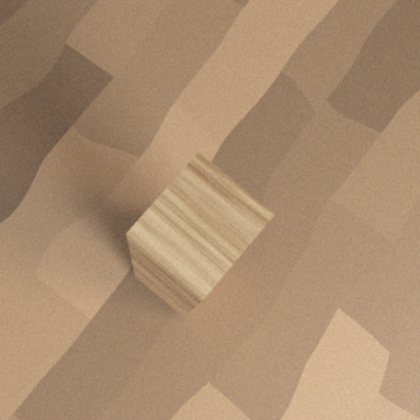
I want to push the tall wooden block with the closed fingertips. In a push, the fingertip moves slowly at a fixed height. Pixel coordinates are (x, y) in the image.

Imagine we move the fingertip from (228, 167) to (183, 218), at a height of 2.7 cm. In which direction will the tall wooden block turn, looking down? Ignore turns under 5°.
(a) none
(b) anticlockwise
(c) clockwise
b
